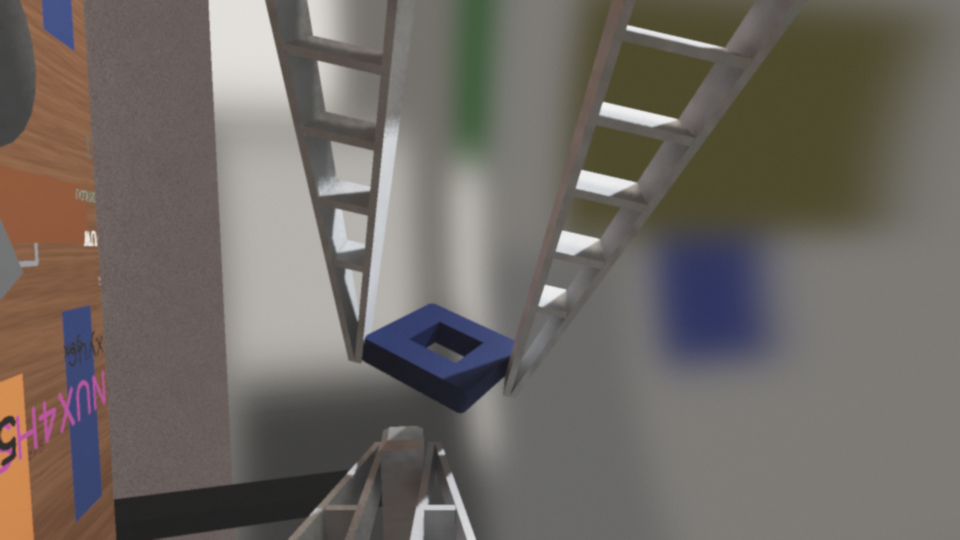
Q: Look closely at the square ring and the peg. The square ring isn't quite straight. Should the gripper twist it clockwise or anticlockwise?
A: anticlockwise

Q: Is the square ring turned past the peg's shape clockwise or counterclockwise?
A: clockwise

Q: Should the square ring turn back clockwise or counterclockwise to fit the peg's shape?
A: counterclockwise

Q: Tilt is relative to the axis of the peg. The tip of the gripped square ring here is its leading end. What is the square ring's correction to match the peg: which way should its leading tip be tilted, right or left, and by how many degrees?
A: Right, 11 degrees

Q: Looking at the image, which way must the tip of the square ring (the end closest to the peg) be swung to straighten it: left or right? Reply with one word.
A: right

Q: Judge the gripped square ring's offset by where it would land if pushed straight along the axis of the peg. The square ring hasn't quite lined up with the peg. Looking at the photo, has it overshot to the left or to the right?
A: It has overshot to the right.

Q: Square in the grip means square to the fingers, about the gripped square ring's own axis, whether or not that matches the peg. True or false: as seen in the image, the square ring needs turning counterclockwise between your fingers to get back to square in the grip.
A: True

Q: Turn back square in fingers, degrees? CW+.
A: -25°

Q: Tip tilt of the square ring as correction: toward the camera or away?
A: As correction, the tip should be tilted 13° toward the camera.

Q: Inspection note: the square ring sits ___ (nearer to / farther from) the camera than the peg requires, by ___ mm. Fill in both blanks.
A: Farther from, 8.9 mm
